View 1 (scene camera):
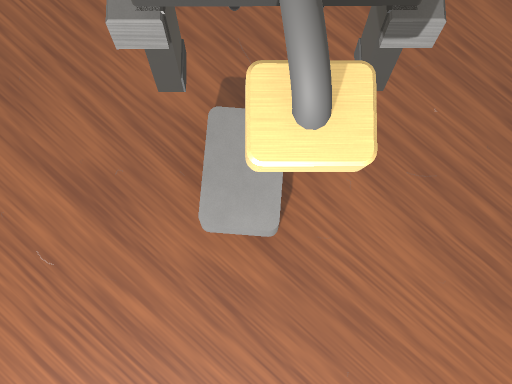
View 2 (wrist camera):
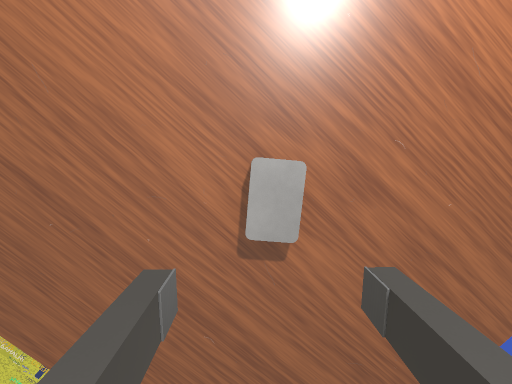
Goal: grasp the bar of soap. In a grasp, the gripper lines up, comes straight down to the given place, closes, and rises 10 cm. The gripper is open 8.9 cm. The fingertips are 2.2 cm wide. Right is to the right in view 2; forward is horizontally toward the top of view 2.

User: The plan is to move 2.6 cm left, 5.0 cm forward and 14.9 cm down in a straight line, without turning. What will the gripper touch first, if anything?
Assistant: The bar of soap
